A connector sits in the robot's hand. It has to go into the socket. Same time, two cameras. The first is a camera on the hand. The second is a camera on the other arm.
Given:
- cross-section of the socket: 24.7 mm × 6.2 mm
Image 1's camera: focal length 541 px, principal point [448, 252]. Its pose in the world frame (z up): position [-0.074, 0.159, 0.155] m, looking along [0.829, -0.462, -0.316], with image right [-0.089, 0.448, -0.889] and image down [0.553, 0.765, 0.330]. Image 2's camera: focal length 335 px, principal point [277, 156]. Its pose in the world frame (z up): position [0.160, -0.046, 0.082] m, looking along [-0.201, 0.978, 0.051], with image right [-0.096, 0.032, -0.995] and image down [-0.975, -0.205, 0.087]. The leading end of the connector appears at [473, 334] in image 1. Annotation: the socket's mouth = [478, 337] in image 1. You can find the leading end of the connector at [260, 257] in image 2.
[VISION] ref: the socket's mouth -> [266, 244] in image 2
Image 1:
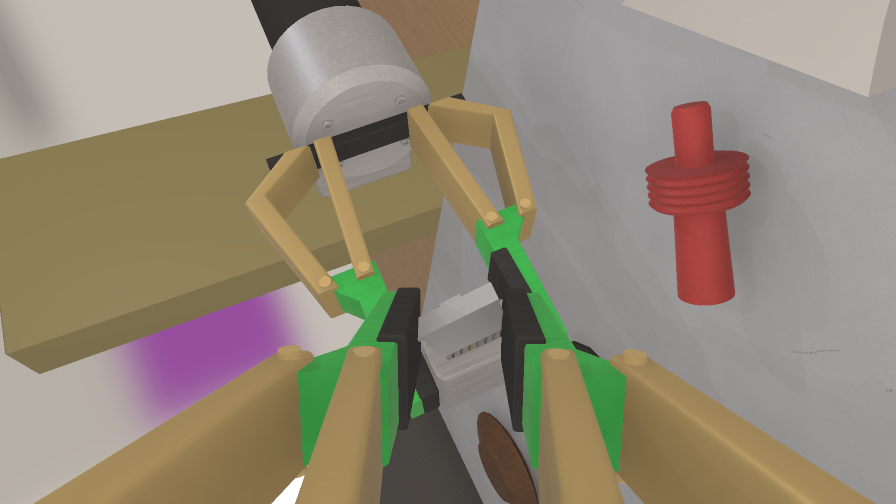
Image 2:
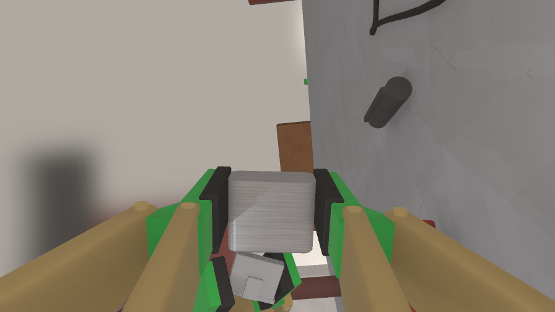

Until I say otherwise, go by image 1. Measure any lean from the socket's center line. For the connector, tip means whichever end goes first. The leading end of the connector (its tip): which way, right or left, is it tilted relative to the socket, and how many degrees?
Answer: Right, 16.7°
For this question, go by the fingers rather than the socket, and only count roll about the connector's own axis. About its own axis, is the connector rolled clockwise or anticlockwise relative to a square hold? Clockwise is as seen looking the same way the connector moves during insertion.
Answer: anticlockwise
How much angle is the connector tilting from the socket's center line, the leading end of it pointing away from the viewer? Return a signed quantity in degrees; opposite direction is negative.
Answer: 3.1
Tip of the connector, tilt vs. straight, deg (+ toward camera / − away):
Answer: -3.1°
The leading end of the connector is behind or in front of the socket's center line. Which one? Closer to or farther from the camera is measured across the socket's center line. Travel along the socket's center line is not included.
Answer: in front
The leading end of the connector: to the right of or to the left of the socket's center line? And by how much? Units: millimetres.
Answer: 1.6 mm left
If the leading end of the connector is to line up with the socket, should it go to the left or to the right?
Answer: right
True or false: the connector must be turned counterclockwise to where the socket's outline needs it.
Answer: True
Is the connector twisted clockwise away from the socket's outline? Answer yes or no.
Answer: Yes
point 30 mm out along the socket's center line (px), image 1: [481, 297]
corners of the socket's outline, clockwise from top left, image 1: [439, 344], [507, 314], [516, 330], [447, 360]
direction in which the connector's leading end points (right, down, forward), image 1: [0.31, 0.46, 0.83]
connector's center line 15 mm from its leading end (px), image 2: [251, 285]
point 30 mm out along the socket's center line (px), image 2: [265, 299]
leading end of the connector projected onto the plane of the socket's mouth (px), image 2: [261, 242]
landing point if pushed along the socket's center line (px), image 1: [472, 343]
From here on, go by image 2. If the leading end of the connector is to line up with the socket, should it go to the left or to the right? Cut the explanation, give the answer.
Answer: right
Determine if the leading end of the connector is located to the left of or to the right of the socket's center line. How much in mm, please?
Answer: 2.5 mm left
